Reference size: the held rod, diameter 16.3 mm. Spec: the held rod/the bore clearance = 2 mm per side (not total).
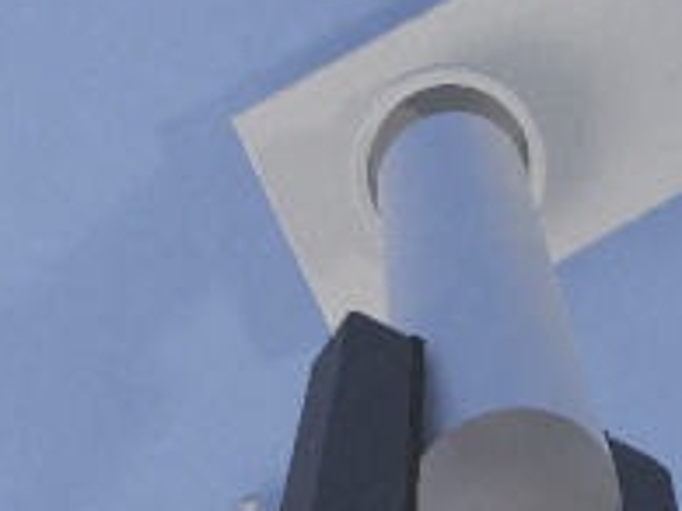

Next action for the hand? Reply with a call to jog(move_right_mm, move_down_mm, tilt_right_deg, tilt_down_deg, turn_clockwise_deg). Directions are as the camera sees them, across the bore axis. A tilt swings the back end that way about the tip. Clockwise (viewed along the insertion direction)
jog(-0.7, 1.4, -6, -17, 0)
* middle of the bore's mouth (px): (449, 169)
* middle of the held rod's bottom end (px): (451, 183)
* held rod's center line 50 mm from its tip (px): (507, 491)
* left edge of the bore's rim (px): (366, 170)
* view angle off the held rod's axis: 26.3 deg
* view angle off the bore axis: 8.8 deg
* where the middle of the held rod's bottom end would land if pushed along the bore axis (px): (455, 157)
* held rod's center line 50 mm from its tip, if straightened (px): (433, 295)
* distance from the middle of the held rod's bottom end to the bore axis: 0.16 cm
